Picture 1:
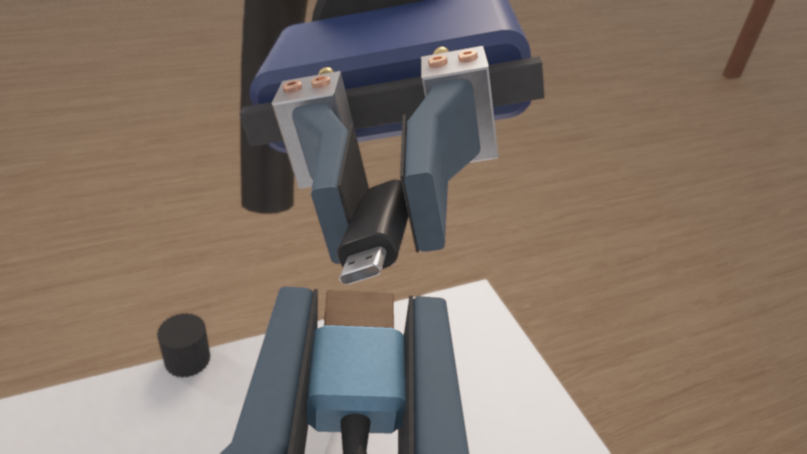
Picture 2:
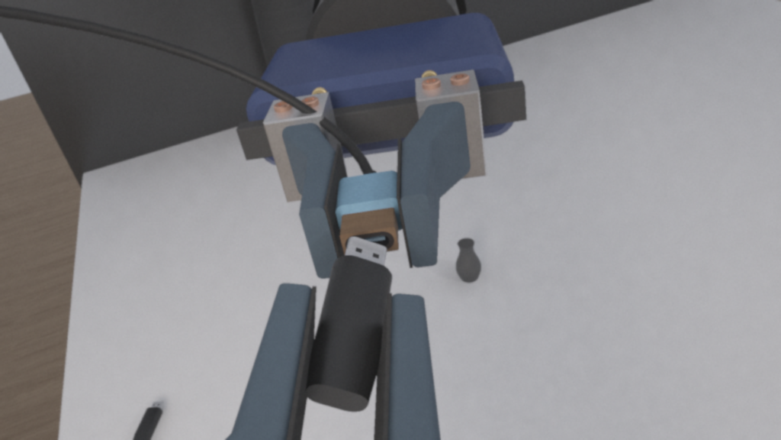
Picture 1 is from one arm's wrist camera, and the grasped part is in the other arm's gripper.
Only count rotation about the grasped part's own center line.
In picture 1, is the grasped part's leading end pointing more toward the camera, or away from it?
Toward
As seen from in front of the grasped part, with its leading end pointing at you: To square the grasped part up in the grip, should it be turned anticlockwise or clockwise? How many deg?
Clockwise, 14 deg
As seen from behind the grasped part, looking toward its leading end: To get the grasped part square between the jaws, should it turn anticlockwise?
Yes
